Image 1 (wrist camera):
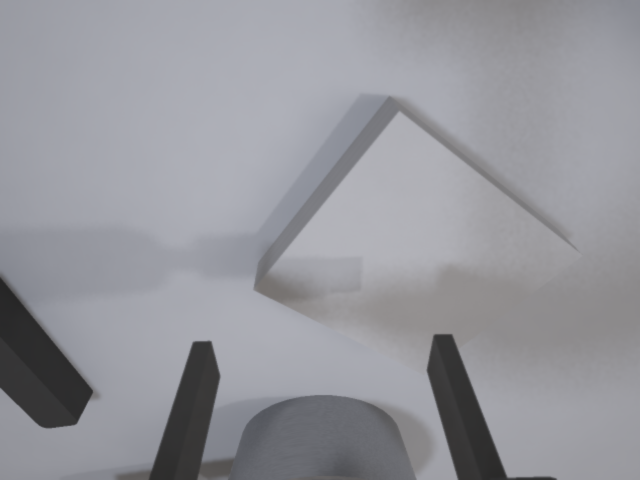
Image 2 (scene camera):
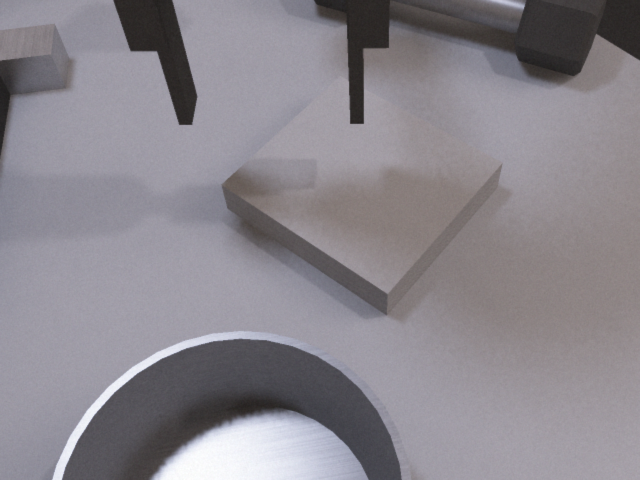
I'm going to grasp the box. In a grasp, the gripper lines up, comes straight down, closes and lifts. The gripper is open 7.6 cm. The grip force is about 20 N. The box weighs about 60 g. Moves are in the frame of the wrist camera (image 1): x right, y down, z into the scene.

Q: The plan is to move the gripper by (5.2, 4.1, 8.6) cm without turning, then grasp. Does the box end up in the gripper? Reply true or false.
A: false

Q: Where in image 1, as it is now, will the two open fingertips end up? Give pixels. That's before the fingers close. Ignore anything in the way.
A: (346, 383) and (479, 379)

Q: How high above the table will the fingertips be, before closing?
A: 1.9 cm

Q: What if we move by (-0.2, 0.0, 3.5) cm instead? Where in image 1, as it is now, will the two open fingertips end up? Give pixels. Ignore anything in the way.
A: (233, 333) and (403, 328)

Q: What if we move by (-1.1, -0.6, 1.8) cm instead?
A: (201, 328) and (389, 323)

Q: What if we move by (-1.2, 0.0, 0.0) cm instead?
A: (184, 356) and (396, 350)

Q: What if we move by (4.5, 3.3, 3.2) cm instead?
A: (338, 410) and (511, 405)

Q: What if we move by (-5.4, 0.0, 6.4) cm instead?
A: (143, 320) and (290, 316)

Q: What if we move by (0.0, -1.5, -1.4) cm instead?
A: (205, 323) and (440, 317)

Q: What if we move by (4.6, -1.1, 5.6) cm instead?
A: (338, 301) and (491, 296)

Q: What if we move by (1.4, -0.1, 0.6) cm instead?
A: (260, 348) and (463, 342)
